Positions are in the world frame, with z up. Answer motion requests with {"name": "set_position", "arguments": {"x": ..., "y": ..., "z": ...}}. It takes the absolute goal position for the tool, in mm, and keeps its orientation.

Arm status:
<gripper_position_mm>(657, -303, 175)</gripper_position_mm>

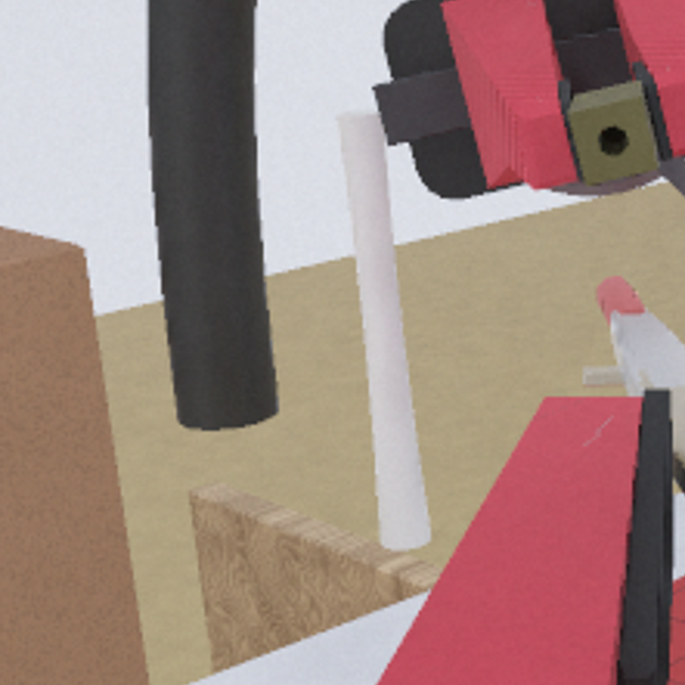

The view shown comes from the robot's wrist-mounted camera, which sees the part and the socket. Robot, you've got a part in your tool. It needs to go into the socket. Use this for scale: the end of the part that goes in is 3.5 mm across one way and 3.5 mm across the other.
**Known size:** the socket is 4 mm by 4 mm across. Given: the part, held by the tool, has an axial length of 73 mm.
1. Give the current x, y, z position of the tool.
(657, -303, 175)
